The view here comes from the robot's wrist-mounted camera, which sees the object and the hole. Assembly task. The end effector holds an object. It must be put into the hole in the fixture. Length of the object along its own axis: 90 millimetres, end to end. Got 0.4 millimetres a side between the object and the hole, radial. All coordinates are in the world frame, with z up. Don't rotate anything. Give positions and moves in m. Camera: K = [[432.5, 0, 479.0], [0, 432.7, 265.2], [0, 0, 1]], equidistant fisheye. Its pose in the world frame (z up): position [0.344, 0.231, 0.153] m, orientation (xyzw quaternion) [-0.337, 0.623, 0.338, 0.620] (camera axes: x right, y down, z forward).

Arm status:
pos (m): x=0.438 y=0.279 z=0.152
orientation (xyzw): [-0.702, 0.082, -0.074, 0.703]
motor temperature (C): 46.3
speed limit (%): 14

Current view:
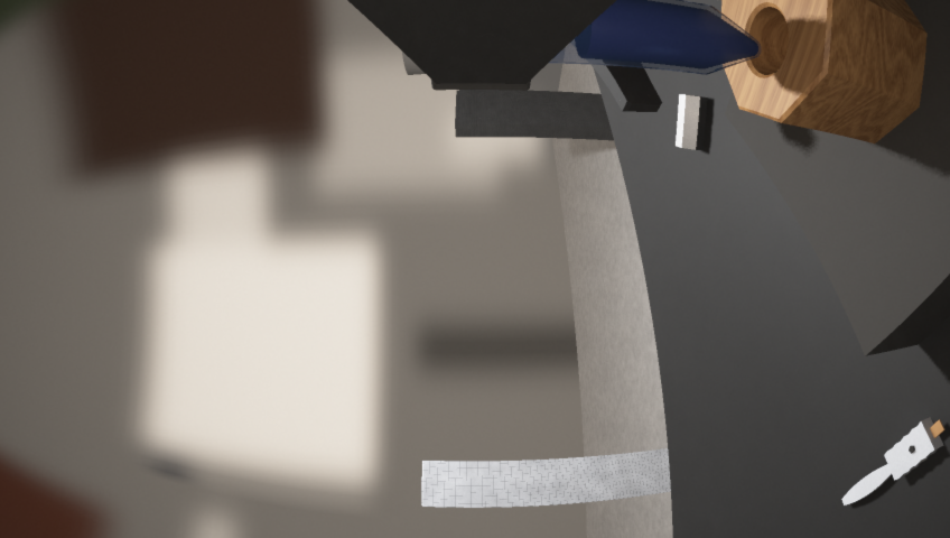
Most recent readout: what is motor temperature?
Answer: 46.3 C
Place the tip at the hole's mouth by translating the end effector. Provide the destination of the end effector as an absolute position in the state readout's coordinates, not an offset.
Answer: x=0.438 y=0.276 z=0.150
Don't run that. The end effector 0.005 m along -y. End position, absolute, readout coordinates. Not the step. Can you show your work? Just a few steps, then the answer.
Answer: Now at x=0.438 y=0.279 z=0.152
Move by x=0.000 y=-0.005 z=0.000
x: 0.438 + 0.000 = 0.438
y: 0.279 - 0.005 = 0.274
z: 0.152 + 0.000 = 0.152
Answer: x=0.438 y=0.274 z=0.152
